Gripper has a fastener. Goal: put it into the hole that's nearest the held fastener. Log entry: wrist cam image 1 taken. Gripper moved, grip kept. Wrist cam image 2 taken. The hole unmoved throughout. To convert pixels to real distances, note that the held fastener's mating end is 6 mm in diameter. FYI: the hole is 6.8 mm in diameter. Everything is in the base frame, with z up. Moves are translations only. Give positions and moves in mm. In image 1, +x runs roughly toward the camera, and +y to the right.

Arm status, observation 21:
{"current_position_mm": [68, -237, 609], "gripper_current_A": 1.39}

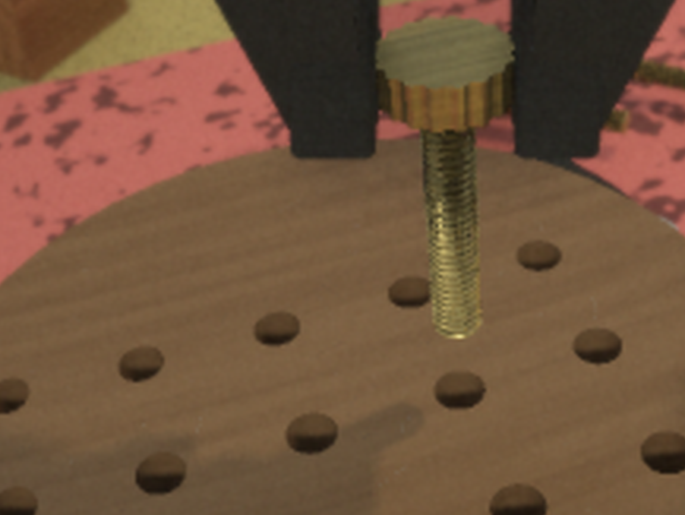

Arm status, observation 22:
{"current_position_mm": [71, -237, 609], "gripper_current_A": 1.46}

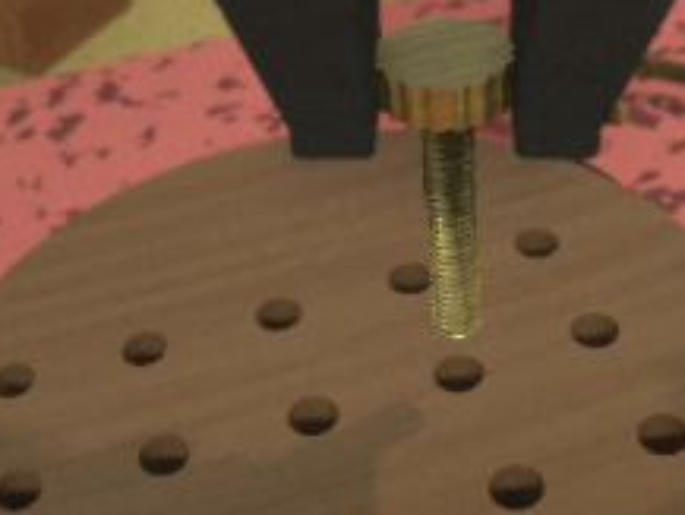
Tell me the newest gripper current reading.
1.46 A
